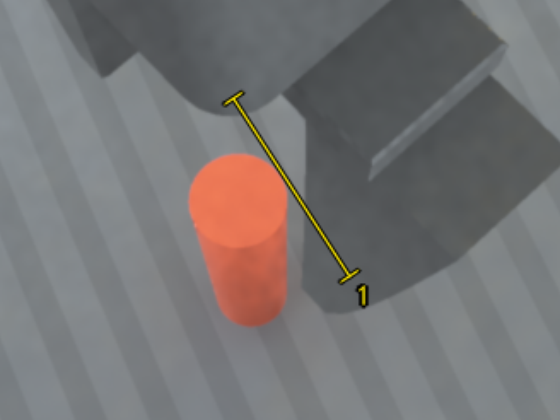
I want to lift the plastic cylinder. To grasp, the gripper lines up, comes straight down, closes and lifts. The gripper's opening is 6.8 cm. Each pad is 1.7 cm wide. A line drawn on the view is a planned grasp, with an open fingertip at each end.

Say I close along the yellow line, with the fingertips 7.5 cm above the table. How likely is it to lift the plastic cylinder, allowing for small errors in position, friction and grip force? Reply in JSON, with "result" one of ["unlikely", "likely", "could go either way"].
{"result": "unlikely"}
